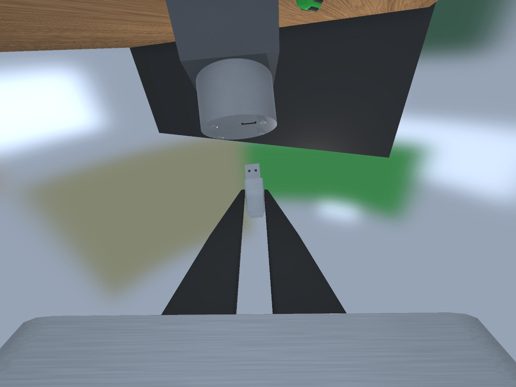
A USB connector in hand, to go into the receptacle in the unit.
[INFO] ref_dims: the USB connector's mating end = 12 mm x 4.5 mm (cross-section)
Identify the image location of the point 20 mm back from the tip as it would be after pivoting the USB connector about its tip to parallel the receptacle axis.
[254, 188]
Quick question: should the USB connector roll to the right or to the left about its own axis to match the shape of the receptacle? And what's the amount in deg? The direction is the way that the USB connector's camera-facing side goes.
Unclear from this view: probably between 24° left and 9° right. A closer look or another angle would help.
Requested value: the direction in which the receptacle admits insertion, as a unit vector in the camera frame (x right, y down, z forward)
[-0.11, -0.99, 0.00]
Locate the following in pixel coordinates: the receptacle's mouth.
[248, 123]
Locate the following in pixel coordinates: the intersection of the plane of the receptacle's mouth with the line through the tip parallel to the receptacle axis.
[247, 122]
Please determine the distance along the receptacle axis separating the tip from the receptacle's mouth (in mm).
35.0
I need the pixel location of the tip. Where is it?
[251, 164]
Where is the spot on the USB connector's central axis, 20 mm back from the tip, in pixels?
[254, 188]
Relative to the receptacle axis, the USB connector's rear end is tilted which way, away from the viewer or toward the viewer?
Toward
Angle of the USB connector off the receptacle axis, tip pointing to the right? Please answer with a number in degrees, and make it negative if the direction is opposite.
1
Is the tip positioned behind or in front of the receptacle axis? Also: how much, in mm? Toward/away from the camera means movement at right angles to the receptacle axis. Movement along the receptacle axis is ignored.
Unclear from this view: somewhere between 10.0 mm in front and 0.0 mm. A closer look or another angle would help.
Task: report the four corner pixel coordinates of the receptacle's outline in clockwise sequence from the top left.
[241, 122], [256, 121], [256, 123], [241, 124]
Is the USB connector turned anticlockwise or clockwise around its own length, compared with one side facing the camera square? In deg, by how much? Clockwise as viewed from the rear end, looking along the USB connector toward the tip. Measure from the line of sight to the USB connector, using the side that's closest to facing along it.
Hard to tell from this view: probably between 18° clockwise and 14° anticlockwise. I'd look again from closer, or from another side.
